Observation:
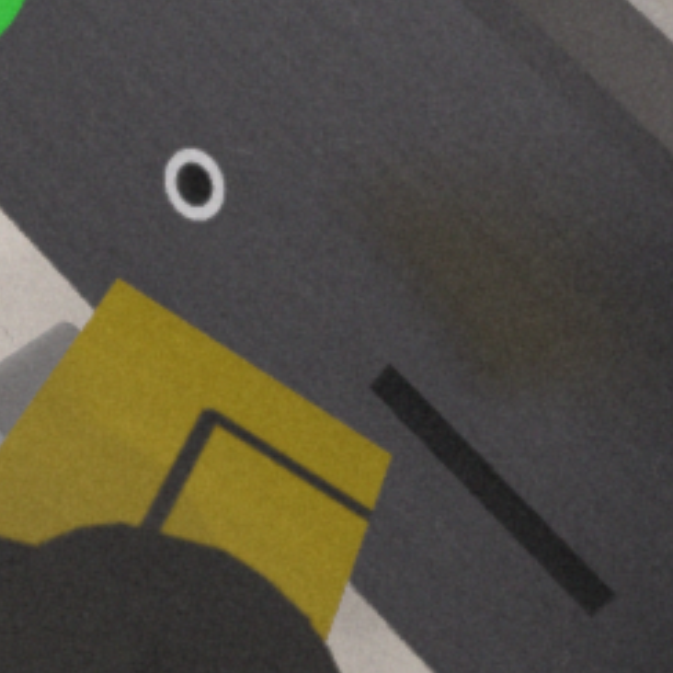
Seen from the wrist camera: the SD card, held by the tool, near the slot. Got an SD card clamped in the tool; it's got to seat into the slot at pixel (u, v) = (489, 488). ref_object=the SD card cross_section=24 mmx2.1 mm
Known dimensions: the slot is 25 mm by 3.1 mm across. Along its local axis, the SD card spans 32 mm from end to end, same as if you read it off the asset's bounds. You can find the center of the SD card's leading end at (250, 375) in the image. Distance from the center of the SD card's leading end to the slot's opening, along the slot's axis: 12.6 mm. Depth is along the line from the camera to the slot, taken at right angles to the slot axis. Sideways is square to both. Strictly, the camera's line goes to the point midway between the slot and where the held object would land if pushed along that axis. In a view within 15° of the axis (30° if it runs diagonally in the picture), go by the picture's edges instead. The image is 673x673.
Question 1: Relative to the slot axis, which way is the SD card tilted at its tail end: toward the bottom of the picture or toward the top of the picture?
down
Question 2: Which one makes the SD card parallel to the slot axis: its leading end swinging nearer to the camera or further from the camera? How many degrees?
nearer, 4°
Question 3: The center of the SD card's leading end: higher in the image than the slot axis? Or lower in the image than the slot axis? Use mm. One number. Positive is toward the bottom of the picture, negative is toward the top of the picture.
-17.5
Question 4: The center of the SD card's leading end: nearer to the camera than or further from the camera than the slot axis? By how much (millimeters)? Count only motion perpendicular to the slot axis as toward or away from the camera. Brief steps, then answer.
Leading end at (250, 375), slot at (489, 488)
Gap along the axis ≈ 12.6 mm
Pushed straight in, it lands at (336, 325)
Its miss has a component of 29.9 px further from the camera
Scale that way ≈ 10.41 px/mm
Offset = 29.9 / 10.41 = 2.9 mm
Answer: further, 2.9 mm
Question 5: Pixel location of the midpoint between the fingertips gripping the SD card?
(132, 592)
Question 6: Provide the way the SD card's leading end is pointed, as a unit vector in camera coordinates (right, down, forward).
[0.28, -0.55, 0.78]
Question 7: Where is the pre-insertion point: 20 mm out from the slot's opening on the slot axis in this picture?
(364, 597)
